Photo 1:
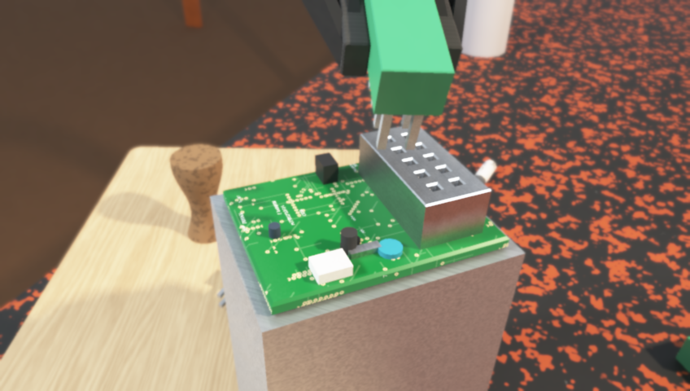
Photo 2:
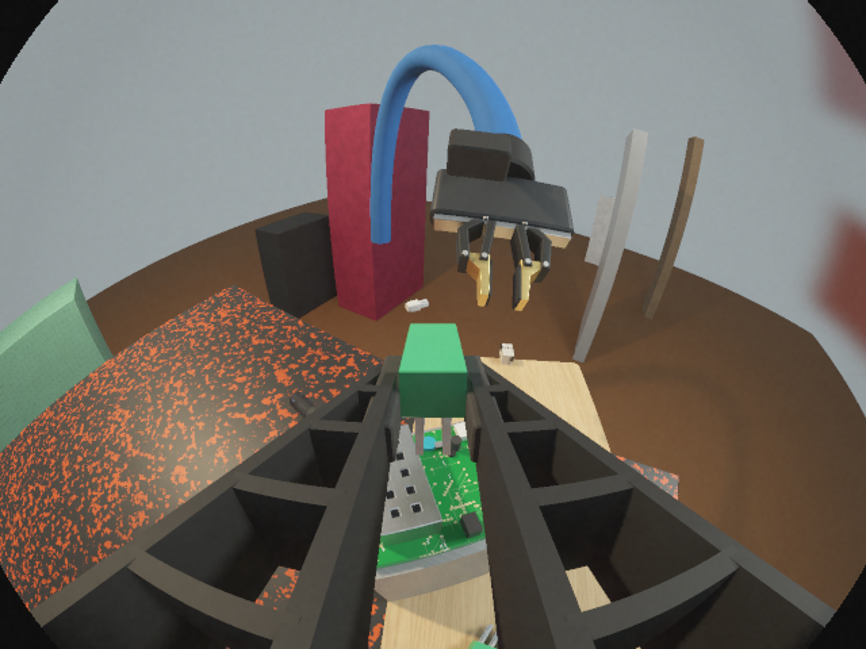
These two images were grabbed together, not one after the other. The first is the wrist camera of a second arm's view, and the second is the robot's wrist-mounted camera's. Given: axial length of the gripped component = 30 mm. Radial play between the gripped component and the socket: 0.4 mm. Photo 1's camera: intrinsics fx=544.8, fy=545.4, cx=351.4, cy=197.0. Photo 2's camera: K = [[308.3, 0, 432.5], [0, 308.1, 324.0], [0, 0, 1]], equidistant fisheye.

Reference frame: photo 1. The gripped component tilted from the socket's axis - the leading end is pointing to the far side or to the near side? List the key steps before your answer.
If it were straight, the gripped component would be seen about 65° from end-on
It's seen about 48° from end-on
Its back end leans 65 - 48 = 17° to the near side, so its leading end points to the far side
Answer: Far side
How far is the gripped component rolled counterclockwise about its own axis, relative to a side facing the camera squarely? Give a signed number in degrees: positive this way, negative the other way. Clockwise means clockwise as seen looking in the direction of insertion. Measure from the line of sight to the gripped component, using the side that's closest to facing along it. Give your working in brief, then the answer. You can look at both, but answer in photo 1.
Across its leading end, its midline runs from (371, 105) to (406, 106)
Square to the camera, that would run from (371, 102) to (406, 109)
So it's rolled about 14° counterclockwise
Answer: 14
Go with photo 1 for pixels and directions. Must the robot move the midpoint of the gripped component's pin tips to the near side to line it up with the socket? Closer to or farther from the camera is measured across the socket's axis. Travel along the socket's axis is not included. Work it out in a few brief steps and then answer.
Photo 1: leading end at (388, 105), socket at (420, 159)
Photo 2: leading end at (433, 423), socket at (395, 474)
Let g be the gap along the axis, d the offset away from photo 1's camera, and s the offset to the right in photo 1
s ≈ -11.5 mm
In photo 1 it looks 14.5 mm out along the axis: 0.86 g + 0.51 d + 0.02 s = 14.5
In photo 2 it looks 16.5 mm out along the axis: 0.46 g - 0.82 d + 0.34 s = 16.5
Solving: g = 23.9 mm, d = -11.5 mm
Answer: No
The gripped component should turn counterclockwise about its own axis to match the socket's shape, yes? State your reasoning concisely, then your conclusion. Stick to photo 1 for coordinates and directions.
Across its leading end, its midline runs from (371, 105) to (406, 106)
Matched to the socket, that would run from (372, 109) to (404, 102)
So it's rolled about 18° clockwise
Answer: Yes
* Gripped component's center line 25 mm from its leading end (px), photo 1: (403, 33)
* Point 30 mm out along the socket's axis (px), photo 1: (430, 73)
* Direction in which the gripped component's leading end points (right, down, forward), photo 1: [-0.10, 0.60, 0.79]
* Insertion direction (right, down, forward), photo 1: [-0.03, 0.82, 0.57]
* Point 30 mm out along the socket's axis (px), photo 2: (390, 431)
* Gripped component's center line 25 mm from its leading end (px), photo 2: (433, 357)
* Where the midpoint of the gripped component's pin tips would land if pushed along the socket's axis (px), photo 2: (430, 457)
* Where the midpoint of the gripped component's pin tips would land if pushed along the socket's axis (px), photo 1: (383, 174)
